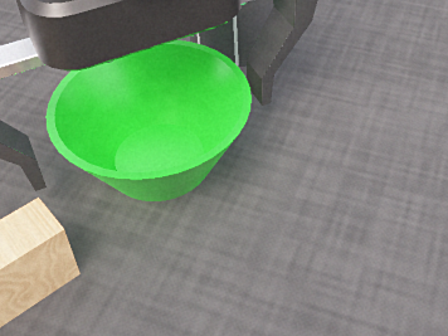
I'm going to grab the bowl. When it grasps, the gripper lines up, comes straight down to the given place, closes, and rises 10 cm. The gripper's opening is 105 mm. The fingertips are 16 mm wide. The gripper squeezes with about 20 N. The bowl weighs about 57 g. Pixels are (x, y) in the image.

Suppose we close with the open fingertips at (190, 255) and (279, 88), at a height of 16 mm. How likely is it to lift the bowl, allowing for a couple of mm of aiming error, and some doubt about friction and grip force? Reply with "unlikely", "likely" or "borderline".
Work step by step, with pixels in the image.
Way in: clear.
The fingers overlap it by 24 mm from their tips.
They only catch its edge, so the first finger pushes it aside.
Answer: unlikely
